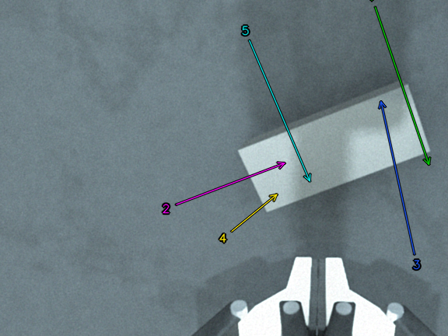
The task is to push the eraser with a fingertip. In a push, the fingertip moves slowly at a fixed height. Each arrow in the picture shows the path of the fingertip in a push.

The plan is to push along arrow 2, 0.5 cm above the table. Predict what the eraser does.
It slides along with almost no turn.
